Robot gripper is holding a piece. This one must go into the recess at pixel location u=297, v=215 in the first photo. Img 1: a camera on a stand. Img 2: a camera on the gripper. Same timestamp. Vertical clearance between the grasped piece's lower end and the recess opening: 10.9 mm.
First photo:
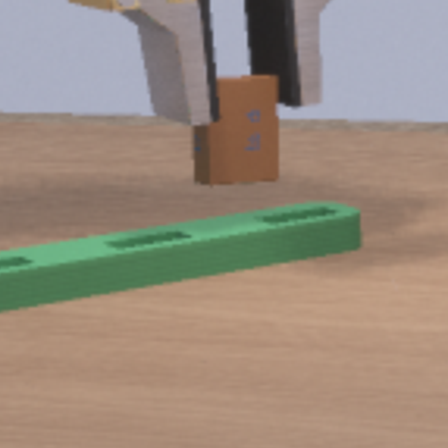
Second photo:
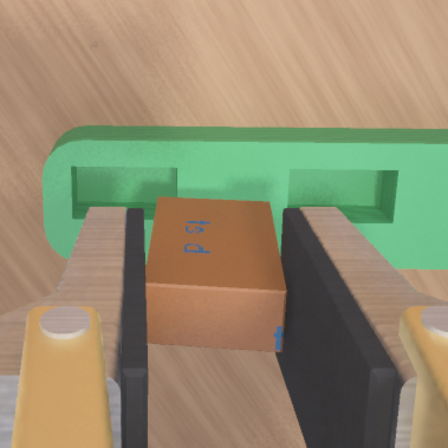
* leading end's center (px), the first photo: (236, 181)
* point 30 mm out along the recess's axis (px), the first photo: (289, 99)
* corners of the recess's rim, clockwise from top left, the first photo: (252, 218), (323, 207), (342, 212), (271, 224)
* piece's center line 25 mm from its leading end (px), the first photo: (234, 82)
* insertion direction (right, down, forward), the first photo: [0.04, 0.99, 0.15]
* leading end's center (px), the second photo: (212, 223)
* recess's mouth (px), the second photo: (124, 193)
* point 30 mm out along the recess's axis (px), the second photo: (113, 276)
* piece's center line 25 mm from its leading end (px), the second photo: (213, 312)
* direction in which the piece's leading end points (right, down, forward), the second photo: [0.11, -0.30, 0.95]
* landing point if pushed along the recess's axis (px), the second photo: (208, 197)
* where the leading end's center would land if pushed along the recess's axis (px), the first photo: (239, 224)

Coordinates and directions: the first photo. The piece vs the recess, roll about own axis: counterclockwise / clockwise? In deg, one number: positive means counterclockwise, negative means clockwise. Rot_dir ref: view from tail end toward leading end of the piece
0

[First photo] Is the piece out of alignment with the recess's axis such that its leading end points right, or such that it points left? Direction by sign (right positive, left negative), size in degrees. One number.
-3

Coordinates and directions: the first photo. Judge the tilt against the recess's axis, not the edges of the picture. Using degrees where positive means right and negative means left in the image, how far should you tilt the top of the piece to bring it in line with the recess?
-3°

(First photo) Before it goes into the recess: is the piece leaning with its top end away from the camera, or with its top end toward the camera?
away

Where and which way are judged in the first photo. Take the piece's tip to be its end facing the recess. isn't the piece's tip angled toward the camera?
yes

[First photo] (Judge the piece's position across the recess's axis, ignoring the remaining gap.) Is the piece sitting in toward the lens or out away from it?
in

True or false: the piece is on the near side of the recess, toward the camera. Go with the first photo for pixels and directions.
True

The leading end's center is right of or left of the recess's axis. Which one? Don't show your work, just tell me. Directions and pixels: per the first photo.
left

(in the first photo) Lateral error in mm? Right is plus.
-14.5 mm

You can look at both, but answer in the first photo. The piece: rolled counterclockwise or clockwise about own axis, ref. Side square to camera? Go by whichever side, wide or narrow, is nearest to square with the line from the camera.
counterclockwise

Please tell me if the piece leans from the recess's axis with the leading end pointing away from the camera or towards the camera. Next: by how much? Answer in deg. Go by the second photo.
towards, 3°
